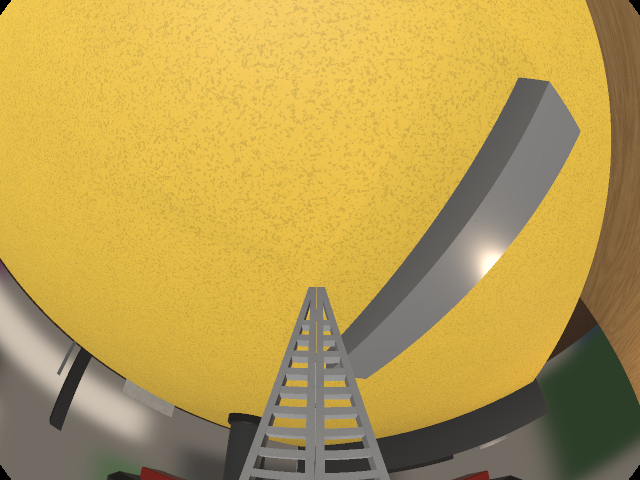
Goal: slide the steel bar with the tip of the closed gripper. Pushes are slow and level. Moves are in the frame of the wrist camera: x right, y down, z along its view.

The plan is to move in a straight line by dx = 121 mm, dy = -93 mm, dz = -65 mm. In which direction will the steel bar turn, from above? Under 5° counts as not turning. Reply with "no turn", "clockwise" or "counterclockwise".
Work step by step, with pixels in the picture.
The push goes from (316, 289) to (542, 120).
In the picture, it goes mostly right.
The center of mass is at (439, 275).
The push's line passes above the center of mass.
Pushing right, above the center of mass, turns it clockwise.
Answer: clockwise
